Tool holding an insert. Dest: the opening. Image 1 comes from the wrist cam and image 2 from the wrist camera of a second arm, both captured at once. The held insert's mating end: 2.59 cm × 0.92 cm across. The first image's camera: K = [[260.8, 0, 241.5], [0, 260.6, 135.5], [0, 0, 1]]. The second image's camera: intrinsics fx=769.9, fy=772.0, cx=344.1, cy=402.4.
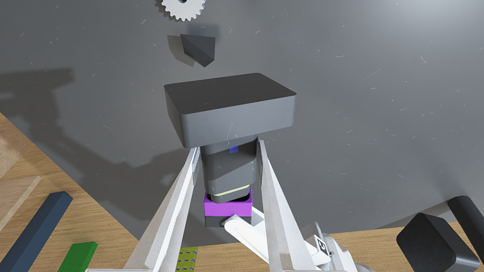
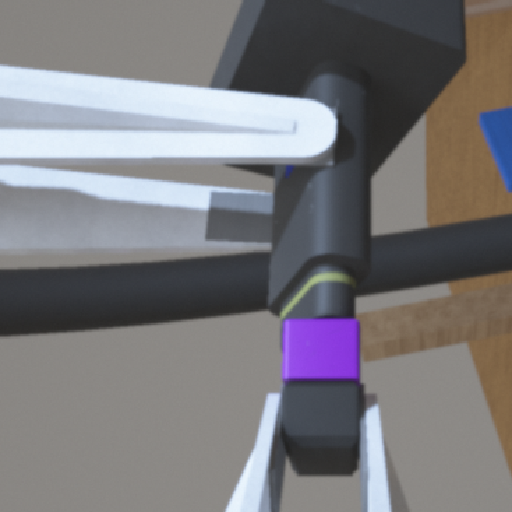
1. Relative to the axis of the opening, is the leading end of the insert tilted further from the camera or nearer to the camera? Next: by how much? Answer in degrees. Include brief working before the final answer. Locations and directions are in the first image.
If it were straight, the insert would be seen about 47° from end-on
It's seen about 48° from end-on
Its back end leans 48 - 47 = 1° further from the camera, so its leading end points nearer to the camera
Final answer: 1 degree nearer

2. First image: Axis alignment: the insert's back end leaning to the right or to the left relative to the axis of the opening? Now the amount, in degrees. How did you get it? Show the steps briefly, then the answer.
Leading end at (230, 195)
50 mm back along its center line: (228, 126)
If it were straight, that would be at (231, 127)
The difference has a component of 2.4 px to the left
At about 1.82 px/mm, that's 2.4 / 1.82 = 1.3 mm
Its back end leans asin(1.3 / 50) = 1° that way, so its leading end points to the right
Final answer: 1 degree left

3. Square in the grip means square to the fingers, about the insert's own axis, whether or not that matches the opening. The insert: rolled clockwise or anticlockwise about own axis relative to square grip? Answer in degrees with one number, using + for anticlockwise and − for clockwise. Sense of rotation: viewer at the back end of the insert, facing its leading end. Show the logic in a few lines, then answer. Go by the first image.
Across its leading end, its midline runs from (212, 200) to (247, 190)
Square in the fingers, that would run from (212, 195) to (249, 195)
So it's rolled about 24° anticlockwise
Final answer: 24

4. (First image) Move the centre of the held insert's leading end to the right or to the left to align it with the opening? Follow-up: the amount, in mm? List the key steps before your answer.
Leading end at (230, 195), opening at (228, 195)
Gap along the axis ≈ 1.4 mm
Pushed straight in, it lands at (230, 196)
Its miss has a component of 2.4 px to the right
Scale that way ≈ 1.54 px/mm
Offset = 2.4 / 1.54 = 1.6 mm
Final answer: 1.6 mm left

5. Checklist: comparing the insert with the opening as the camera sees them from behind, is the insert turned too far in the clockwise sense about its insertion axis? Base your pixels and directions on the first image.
No

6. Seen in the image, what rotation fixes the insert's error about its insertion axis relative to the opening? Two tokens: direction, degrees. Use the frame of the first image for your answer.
clockwise 24

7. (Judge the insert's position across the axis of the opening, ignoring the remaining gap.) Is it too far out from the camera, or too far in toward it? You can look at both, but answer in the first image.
Too far in toward the camera, 1.7 mm.

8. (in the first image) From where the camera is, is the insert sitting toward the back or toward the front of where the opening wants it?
front
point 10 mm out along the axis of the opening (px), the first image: (228, 183)
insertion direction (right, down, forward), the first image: [-0.03, 0.86, 0.50]
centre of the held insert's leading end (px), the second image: (315, 338)
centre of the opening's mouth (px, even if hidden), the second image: (324, 347)
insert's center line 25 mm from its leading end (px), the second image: (318, 229)
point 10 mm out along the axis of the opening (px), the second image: (324, 302)
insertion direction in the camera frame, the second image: [0.00, 0.96, -0.28]
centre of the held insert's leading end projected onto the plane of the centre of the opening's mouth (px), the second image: (315, 344)
